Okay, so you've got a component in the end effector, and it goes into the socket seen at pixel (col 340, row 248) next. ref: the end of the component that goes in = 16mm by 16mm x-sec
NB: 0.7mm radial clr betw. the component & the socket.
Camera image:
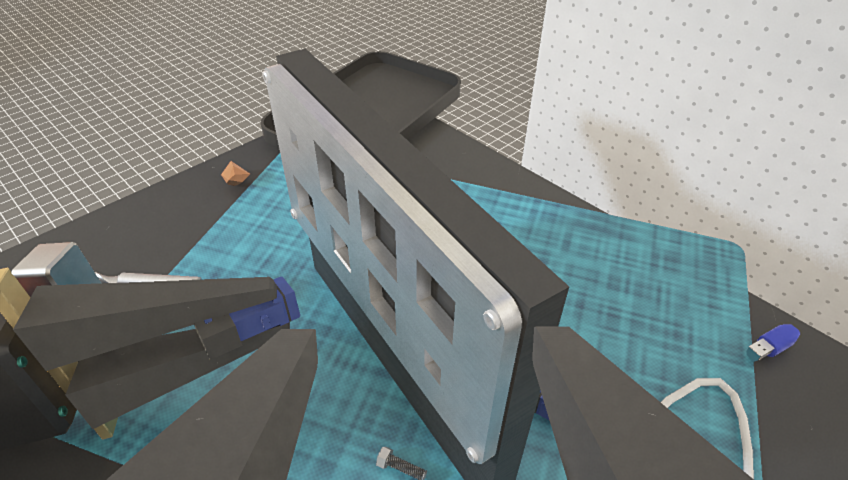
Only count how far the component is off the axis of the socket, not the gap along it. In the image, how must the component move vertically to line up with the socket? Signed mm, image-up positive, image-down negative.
+12 mm
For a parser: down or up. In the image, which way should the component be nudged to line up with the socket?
up
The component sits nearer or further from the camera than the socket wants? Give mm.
Further, 9 mm.
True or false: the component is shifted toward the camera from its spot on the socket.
False
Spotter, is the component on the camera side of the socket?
No
